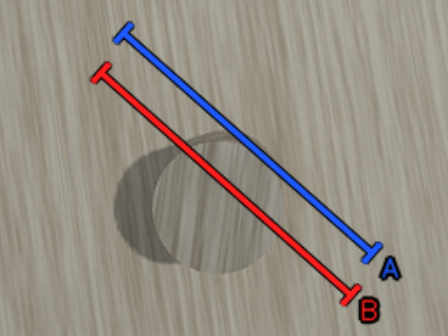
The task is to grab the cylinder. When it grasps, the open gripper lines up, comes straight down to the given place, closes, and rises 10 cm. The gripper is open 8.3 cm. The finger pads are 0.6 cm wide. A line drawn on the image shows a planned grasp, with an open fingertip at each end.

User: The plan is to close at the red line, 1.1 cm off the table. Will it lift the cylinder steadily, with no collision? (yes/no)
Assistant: yes
